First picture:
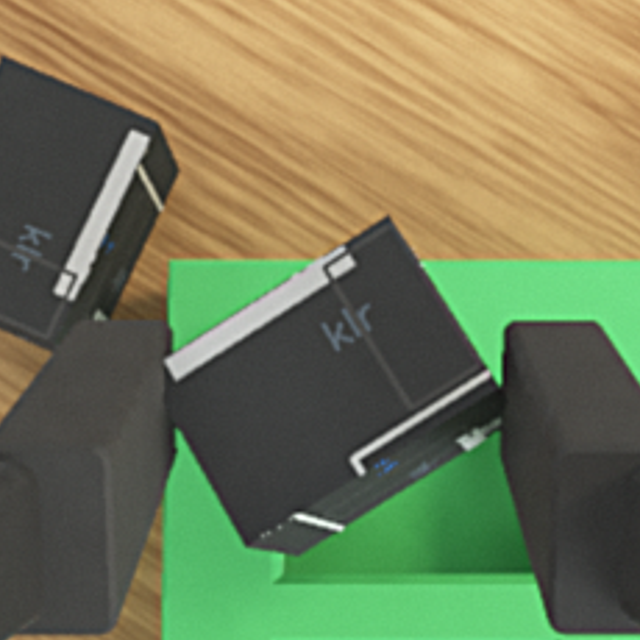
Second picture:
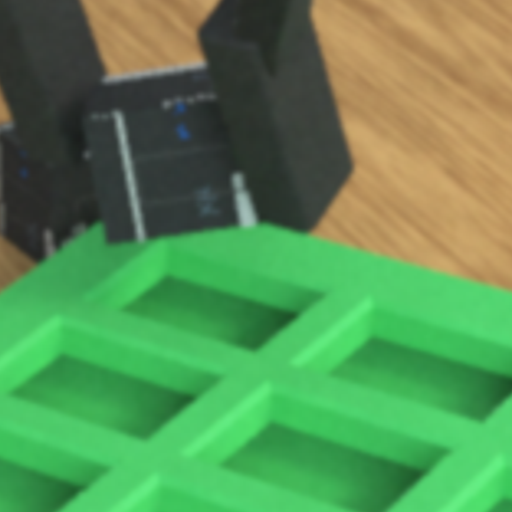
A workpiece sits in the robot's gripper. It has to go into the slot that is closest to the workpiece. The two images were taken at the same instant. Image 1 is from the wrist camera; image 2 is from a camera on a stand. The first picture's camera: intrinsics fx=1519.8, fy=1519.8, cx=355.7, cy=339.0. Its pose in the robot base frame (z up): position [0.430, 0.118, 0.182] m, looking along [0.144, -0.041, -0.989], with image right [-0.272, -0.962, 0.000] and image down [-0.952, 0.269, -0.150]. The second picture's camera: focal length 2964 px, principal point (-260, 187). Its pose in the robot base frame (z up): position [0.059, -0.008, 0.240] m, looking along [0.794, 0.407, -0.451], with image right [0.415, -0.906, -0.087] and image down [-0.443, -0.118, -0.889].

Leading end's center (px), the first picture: (361, 409)
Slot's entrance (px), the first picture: (414, 475)
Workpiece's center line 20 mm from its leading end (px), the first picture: (318, 380)
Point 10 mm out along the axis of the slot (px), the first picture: (418, 469)
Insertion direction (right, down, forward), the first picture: [0.00, 0.15, 0.99]
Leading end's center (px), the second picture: (196, 211)
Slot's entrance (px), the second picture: (208, 292)
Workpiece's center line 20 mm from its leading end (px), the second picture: (174, 88)
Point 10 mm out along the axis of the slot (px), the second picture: (206, 234)
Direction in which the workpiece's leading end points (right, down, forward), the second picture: [0.21, 0.93, 0.30]
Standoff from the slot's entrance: 9.5 mm
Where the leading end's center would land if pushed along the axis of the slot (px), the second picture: (197, 265)
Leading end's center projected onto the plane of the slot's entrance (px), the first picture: (360, 418)

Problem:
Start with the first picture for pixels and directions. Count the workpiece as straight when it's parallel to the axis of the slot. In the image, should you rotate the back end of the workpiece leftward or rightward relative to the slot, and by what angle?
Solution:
Rightward, 11°

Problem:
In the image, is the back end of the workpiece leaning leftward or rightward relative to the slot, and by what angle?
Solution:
Leftward, 11°

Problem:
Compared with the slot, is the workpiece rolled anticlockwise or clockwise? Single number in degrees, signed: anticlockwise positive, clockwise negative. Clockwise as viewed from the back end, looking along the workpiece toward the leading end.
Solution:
31

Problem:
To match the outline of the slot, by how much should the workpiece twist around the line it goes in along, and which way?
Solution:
Clockwise, 31°.

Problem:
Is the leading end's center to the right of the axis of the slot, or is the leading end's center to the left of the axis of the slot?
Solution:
Left

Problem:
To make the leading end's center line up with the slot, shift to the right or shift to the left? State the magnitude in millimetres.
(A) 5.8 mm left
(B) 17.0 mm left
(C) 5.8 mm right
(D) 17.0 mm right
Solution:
C

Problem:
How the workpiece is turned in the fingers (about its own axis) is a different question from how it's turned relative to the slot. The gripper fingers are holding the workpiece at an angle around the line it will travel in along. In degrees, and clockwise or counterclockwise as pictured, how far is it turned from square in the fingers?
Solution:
31 degrees, counterclockwise

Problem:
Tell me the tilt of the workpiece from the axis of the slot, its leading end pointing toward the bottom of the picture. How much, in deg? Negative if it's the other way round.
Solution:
2

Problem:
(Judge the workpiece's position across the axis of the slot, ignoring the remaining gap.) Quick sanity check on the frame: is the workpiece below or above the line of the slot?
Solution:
Above

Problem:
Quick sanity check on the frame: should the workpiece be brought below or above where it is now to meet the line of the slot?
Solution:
Below

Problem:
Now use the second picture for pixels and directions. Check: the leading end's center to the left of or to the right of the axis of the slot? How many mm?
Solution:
Left, 1.5 mm

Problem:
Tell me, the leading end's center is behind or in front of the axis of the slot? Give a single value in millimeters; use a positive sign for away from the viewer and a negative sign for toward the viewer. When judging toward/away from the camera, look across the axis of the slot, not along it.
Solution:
8.4

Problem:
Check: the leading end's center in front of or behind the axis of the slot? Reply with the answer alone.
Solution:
Behind
